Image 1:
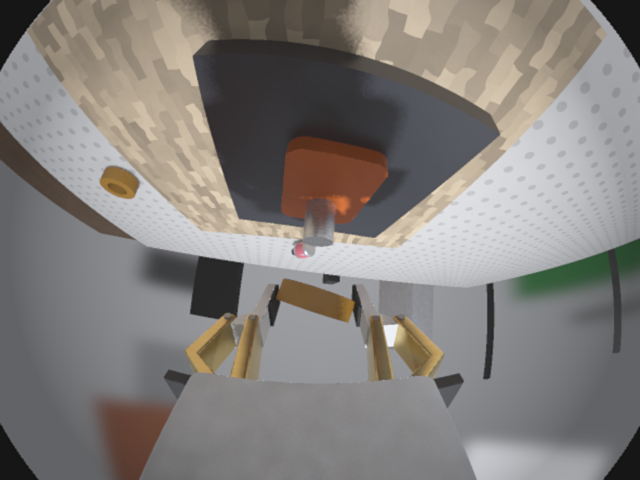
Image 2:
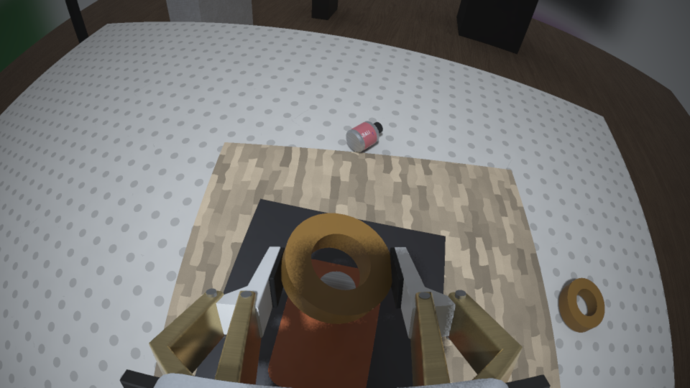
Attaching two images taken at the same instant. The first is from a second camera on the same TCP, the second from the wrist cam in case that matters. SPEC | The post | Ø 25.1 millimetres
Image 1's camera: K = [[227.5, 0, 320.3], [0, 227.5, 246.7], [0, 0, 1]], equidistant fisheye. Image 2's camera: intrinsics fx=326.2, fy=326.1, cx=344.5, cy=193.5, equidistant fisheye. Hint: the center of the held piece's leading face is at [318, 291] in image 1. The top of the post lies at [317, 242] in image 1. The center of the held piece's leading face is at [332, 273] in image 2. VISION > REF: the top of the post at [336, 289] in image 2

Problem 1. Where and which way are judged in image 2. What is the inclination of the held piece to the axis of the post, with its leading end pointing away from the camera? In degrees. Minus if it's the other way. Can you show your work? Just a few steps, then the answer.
Leading end at [332, 273]
10 mm back along its center line: [338, 265]
If it were straight, that would be at [333, 265]
The difference has a component of 0.7 px away from the camera
At about 1.82 px/mm, that's 0.7 / 1.82 = 0.4 mm
Its rear end leans asin(0.4 / 10) = 2° that way, so its leading end points toward the camera
Answer: -2
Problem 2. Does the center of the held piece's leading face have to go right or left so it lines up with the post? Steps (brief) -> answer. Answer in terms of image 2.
Leading end at [332, 273], post at [336, 289]
Gap along the axis ≈ 39.8 mm
Pushed straight on, it lands at [329, 297]
Its miss has a component of 5.3 px left
Scale that way ≈ 1.58 px/mm
Offset = 5.3 / 1.58 = 3.4 mm
Answer: right
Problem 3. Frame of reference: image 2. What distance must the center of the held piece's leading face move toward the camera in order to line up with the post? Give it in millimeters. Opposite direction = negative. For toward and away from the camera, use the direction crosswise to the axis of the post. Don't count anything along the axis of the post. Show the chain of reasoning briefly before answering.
Image 2: leading end at [332, 273], post at [336, 289]
Image 1: leading end at [318, 291], post at [317, 242]
Let g be the gap along the axis, d the offset away from image 2's camera, and s the offset to the right in image 2
s ≈ -3.3 mm
In image 2 it looks 8.0 mm out along the axis: 0.35 g + 0.93 d + 0.02 s = 8.0
In image 1 it looks 35.8 mm out along the axis: 0.95 g + 0.31 d - 0.02 s = 35.8
Solving: g = 39.7 mm, d = -6.3 mm
Answer: -6.3
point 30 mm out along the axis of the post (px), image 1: [314, 279]
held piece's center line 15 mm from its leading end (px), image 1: [312, 310]
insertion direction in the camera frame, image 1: [0.08, -0.95, 0.29]
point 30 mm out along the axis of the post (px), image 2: [339, 270]
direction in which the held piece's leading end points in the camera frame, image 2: [-0.31, 0.59, 0.75]
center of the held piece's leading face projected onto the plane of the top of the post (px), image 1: [322, 239]
